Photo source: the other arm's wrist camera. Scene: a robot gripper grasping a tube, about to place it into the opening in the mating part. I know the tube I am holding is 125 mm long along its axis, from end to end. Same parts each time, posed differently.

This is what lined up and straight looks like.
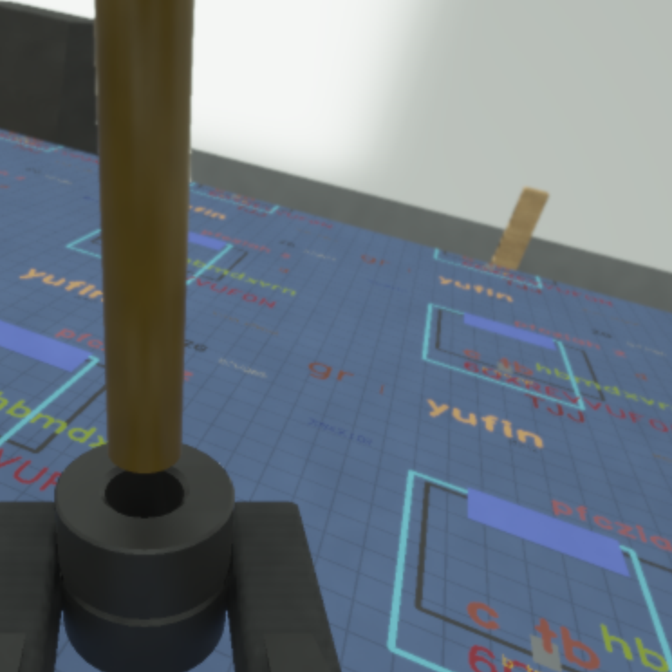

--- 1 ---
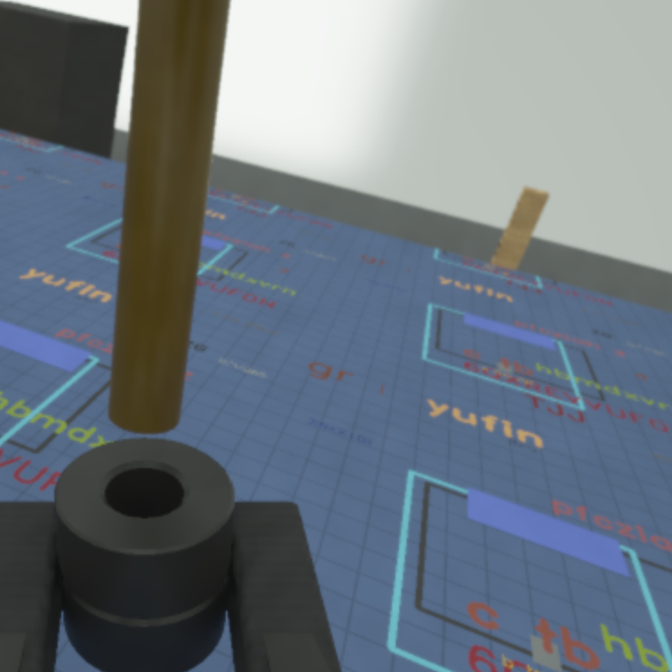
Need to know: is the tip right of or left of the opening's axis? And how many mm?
0.1 mm left

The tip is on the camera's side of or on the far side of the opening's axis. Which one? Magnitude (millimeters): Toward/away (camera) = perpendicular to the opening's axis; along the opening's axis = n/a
3.9 mm to the far side

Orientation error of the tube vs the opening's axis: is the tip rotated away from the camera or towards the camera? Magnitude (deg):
3° towards

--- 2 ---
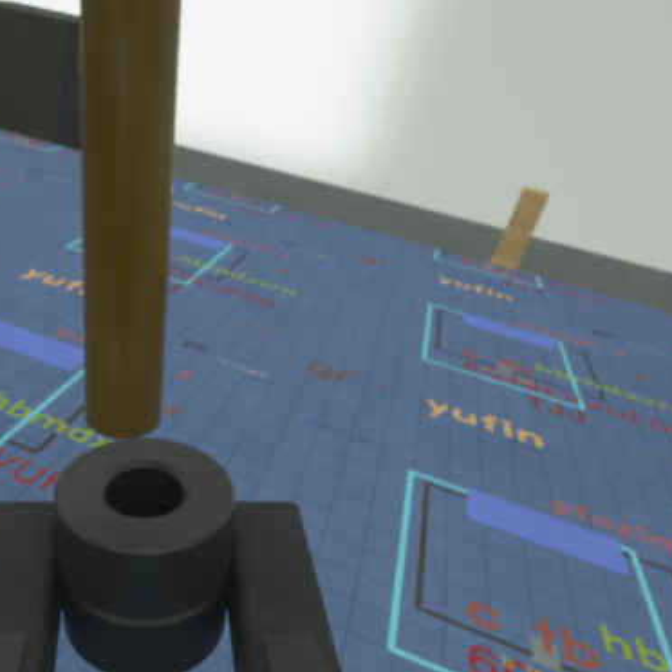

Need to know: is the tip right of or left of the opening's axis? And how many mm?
2.6 mm left

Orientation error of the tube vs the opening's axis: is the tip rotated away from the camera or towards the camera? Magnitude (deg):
1° away
